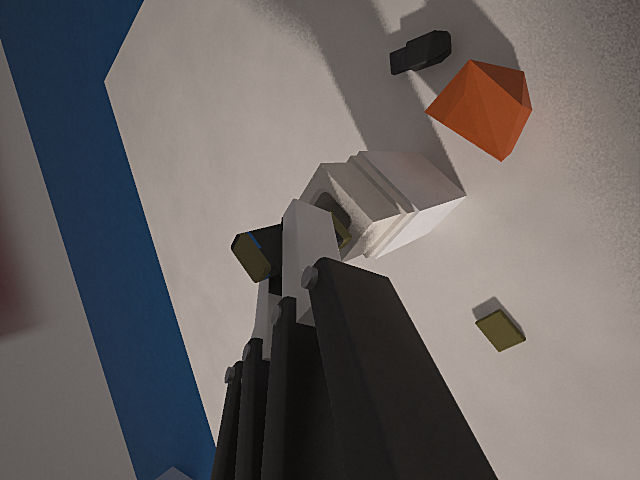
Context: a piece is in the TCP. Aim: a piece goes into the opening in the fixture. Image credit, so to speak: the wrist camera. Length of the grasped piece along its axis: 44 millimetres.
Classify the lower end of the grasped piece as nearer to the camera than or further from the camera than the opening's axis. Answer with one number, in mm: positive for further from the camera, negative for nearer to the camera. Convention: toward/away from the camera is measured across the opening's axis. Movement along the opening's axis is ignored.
-3.8

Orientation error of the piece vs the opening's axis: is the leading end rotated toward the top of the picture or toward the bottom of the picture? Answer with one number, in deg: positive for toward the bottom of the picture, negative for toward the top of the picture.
-1

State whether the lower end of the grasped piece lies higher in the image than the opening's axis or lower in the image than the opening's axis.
lower

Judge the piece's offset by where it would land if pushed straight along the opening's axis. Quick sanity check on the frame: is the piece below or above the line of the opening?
Below

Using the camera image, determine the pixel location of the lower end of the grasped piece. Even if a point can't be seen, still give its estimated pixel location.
(336, 229)

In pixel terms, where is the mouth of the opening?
(329, 215)

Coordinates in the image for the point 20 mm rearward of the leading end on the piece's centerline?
(302, 240)

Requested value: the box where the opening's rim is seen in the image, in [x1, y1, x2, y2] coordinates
[311, 192, 348, 237]

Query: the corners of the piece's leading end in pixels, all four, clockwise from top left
(329, 210), (353, 236), (343, 249), (320, 222)

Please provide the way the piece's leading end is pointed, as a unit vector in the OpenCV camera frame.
[0.63, -0.22, 0.74]

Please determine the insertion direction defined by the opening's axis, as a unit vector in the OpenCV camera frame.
[0.64, -0.20, 0.75]

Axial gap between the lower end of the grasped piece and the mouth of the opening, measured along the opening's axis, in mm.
2.5 mm

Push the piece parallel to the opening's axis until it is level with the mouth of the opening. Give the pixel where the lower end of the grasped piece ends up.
(340, 228)

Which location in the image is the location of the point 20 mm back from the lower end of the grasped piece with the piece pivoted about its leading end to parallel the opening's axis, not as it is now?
(301, 239)
